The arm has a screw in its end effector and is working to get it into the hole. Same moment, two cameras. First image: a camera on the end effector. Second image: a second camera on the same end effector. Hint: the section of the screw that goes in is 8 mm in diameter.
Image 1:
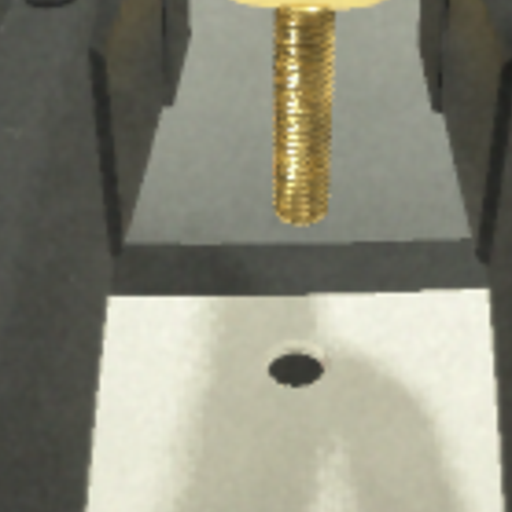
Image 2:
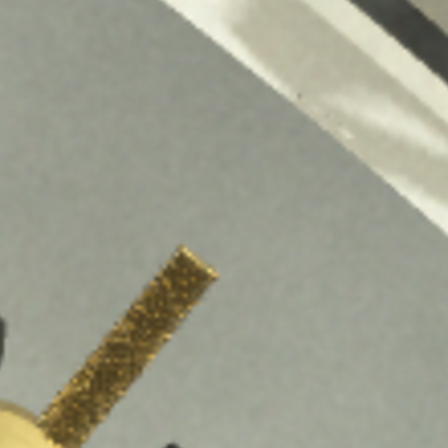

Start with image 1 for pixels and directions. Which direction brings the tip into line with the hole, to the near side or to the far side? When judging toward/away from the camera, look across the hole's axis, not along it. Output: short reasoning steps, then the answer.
Image 1: tip at [300, 209], hole at [295, 362]
Image 2: tip at [200, 259], hole at [327, 118]
Let g be the gap along the axis, d the offset away from image 1's camera, and s the offset to the right in image 1
s ≈ 0.3 mm
In image 1 it looks 21.9 mm out along the axis: 0.7 g + 0.72 d = 21.9
In image 2 it looks 26.3 mm out along the axis: 1.0 g + 0.09 d - 0.02 s = 26.3
Solving: g = 25.8 mm, d = 5.3 mm
Answer: Near side
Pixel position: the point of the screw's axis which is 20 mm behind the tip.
[303, 88]
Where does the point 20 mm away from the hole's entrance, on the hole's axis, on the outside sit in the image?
[297, 265]
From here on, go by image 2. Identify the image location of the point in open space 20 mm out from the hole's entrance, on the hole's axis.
[235, 234]
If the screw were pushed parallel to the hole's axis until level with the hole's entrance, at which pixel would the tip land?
[315, 113]
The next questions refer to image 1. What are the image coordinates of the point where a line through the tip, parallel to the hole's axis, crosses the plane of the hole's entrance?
[298, 339]
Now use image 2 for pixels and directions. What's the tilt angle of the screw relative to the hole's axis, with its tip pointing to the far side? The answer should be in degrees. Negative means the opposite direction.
0
